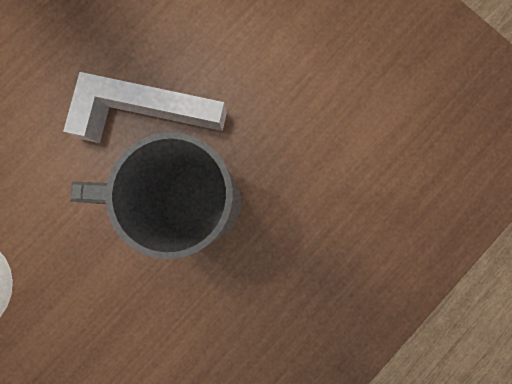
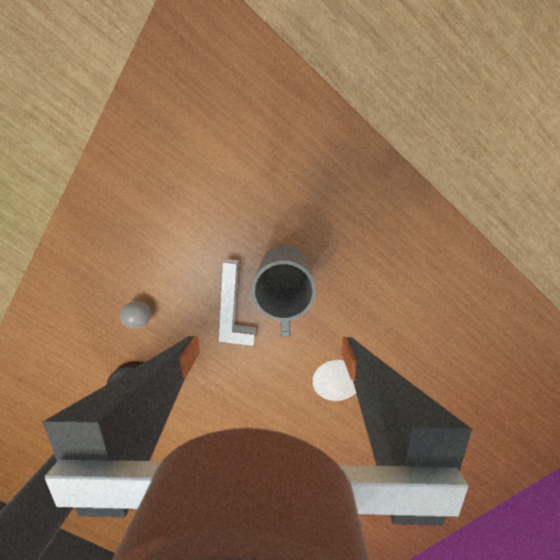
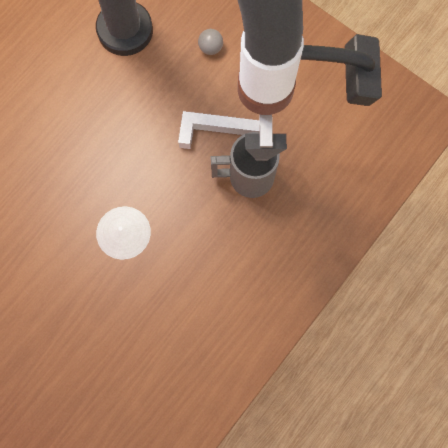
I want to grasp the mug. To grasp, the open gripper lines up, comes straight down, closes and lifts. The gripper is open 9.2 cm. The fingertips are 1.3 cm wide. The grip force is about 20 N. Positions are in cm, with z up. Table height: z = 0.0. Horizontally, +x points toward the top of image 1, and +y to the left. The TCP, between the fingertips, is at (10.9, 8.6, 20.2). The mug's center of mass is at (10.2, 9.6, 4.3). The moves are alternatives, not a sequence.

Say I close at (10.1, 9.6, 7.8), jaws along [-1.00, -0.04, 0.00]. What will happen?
It's held firmly, and lifts cleanly.

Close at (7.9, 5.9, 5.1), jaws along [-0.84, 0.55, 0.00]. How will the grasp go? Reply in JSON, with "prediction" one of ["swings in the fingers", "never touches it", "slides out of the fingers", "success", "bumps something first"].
{"prediction": "slides out of the fingers"}

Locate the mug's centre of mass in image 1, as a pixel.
(182, 199)
